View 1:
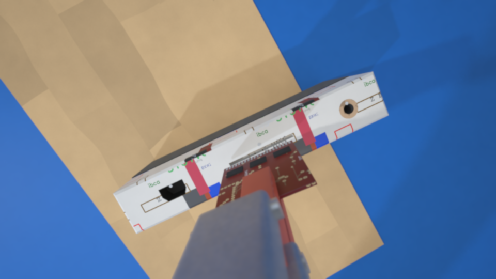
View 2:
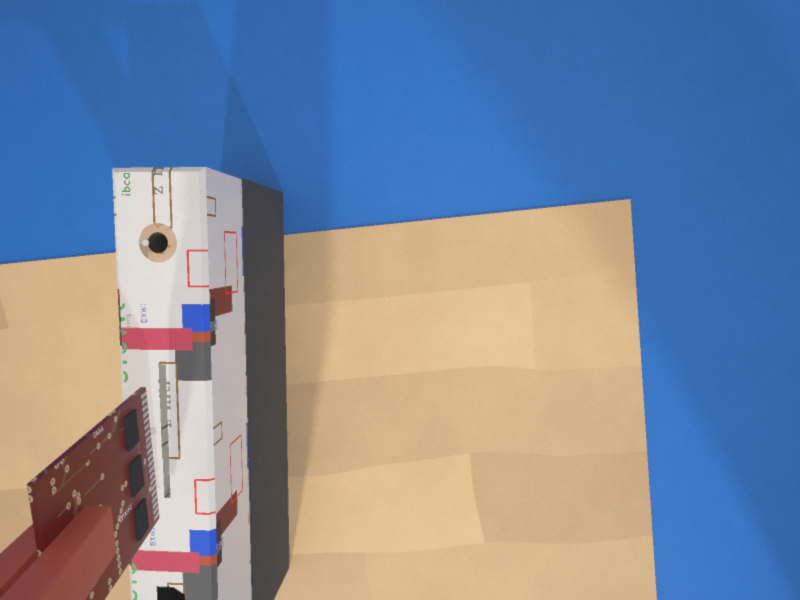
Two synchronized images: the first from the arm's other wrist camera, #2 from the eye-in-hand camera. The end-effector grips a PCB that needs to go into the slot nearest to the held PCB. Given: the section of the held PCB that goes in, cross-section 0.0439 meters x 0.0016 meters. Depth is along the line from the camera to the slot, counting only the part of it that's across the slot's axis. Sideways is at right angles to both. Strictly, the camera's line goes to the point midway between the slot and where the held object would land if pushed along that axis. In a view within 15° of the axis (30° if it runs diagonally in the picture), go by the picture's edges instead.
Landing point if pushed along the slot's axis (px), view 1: (256, 152)
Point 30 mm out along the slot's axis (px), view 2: (112, 466)
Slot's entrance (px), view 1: (261, 149)
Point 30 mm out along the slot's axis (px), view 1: (268, 160)
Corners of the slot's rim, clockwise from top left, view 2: (159, 364), (165, 364), (170, 498), (164, 497)
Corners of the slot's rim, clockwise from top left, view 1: (228, 163), (292, 133), (293, 136), (230, 166)
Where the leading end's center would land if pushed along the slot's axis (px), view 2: (165, 443)
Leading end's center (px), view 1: (257, 155)
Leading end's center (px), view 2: (150, 453)
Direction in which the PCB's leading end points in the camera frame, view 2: [-0.02, -0.21, 0.98]
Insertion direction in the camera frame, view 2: [0.07, -0.09, 0.99]
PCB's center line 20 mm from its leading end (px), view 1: (259, 168)
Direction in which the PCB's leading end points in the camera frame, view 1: [0.00, -0.27, 0.96]
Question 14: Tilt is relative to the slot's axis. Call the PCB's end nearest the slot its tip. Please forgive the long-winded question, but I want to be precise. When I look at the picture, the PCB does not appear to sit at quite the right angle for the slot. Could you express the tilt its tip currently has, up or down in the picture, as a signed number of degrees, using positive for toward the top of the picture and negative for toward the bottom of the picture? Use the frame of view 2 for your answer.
+9°
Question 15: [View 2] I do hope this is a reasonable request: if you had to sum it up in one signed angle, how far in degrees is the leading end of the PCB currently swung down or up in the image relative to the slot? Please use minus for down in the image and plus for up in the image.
+9°
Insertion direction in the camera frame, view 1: [-0.08, -0.14, 0.99]
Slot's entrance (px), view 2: (164, 431)
